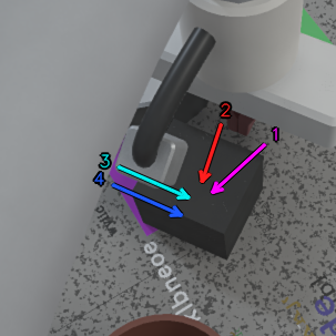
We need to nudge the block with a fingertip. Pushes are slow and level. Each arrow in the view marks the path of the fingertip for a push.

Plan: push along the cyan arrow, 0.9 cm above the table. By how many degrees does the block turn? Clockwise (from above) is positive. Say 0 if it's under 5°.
0

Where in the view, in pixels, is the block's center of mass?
[200, 190]

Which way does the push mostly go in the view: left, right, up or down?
right
